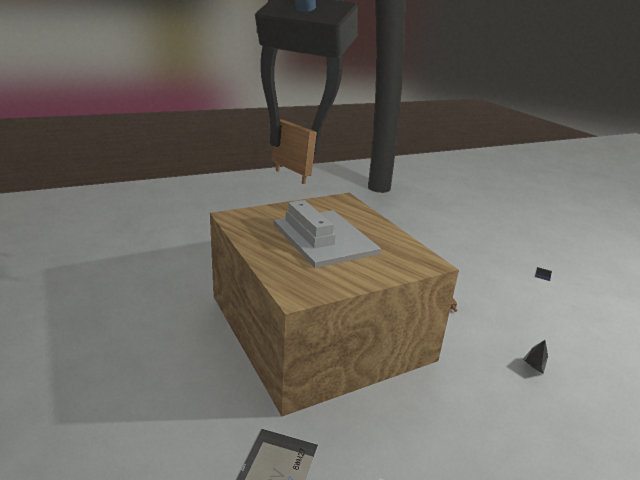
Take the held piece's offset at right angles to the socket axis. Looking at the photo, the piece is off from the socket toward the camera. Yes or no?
No
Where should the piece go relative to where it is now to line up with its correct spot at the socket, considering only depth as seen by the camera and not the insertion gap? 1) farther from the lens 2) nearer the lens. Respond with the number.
2
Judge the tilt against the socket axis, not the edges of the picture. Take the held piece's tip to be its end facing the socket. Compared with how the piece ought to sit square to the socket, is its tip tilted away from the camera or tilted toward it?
Toward it
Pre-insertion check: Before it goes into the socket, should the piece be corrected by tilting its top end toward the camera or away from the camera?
Its top end should be tilted 4° toward the camera.
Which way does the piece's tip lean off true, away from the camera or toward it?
Toward
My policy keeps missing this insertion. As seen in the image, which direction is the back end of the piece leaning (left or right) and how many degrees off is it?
Right, 3 degrees
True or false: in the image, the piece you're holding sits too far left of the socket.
True
